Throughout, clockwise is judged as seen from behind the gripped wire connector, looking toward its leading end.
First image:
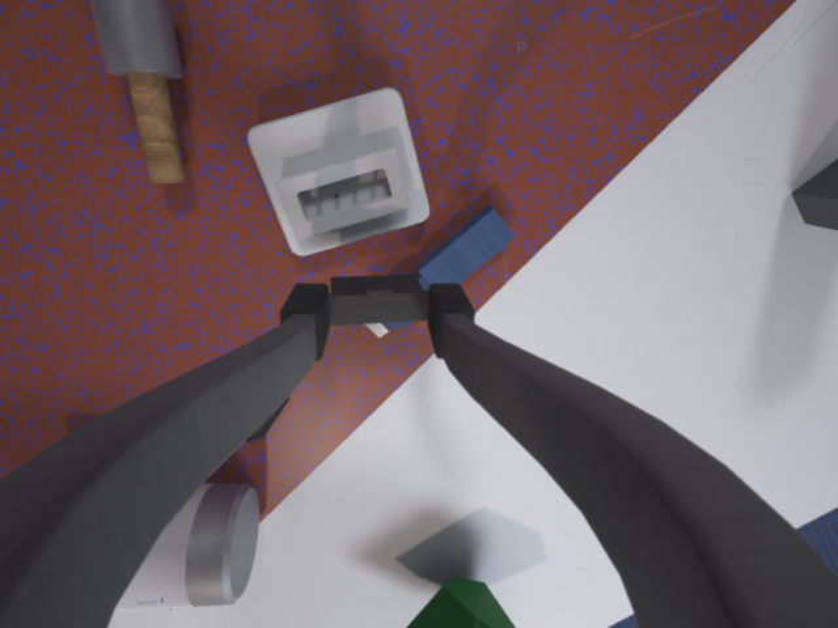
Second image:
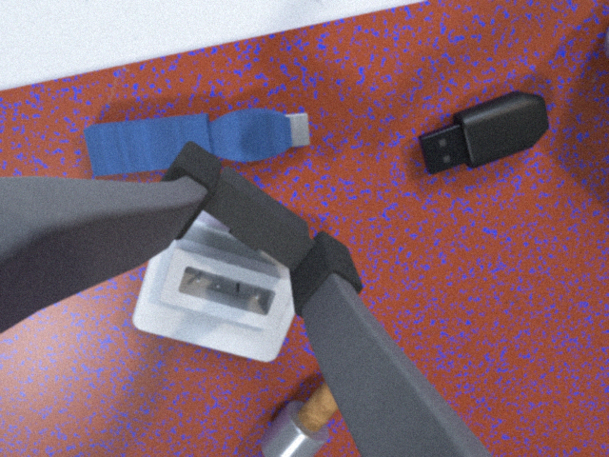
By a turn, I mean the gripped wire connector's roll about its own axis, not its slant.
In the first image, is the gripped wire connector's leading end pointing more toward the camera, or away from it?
Away
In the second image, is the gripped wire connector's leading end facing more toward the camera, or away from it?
Away
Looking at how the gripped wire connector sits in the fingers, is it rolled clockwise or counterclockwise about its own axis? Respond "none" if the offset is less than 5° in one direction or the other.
none
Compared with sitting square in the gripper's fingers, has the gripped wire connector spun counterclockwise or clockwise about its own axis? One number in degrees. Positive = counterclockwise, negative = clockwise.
0
